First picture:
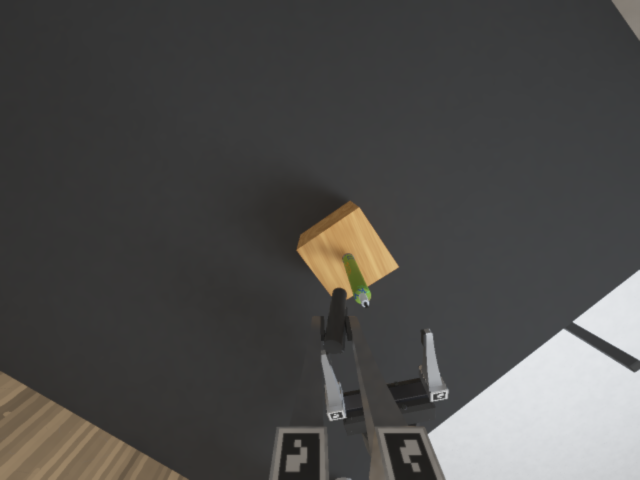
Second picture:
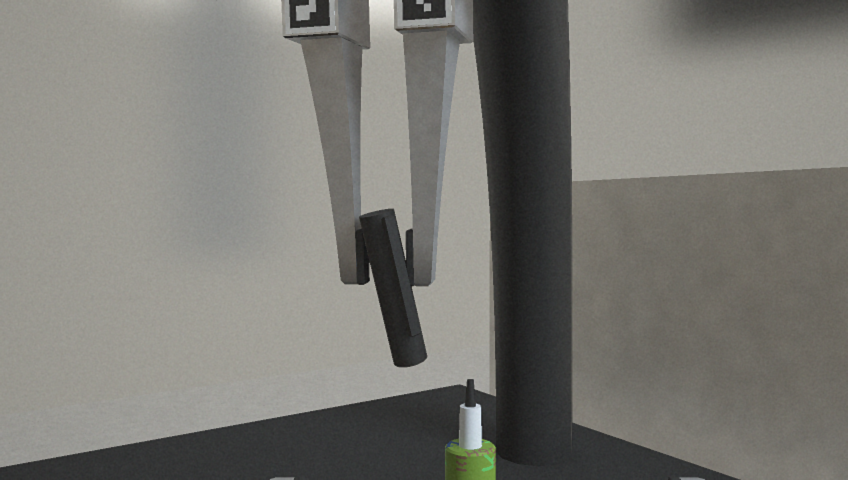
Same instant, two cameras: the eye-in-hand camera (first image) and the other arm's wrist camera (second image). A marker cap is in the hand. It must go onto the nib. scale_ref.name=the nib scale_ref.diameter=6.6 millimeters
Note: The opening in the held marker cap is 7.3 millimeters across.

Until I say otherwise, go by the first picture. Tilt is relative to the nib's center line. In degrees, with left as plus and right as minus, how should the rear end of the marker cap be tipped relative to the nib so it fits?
-13°
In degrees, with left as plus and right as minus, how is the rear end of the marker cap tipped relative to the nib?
+13°
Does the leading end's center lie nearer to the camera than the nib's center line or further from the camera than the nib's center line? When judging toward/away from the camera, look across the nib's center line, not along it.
nearer
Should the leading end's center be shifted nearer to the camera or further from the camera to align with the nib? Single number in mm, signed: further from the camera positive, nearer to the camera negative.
19.5
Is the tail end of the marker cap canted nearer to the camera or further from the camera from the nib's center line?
further
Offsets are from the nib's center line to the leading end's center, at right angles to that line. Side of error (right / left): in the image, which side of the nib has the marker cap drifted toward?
Left
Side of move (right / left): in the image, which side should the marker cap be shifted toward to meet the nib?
Right
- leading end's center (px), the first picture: (339,293)
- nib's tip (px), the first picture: (367,308)
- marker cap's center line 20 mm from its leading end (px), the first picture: (337,312)
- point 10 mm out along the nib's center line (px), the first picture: (370,316)
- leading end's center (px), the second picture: (410,360)
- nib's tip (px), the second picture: (470,379)
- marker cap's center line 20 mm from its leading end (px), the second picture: (396,300)
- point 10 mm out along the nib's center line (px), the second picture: (470,345)
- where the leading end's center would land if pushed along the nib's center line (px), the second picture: (410,365)
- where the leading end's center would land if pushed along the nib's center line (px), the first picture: (339,292)
